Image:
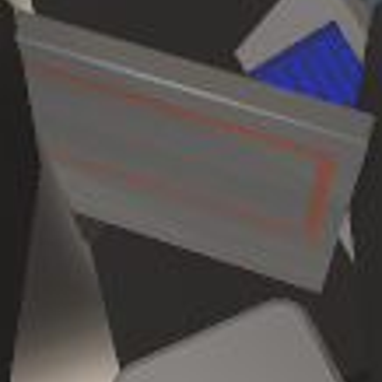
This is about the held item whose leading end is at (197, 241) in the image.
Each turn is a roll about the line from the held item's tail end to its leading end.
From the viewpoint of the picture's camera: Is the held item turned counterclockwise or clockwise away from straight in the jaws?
Clockwise
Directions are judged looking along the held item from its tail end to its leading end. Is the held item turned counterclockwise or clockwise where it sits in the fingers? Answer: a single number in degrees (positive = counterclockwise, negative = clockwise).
-20
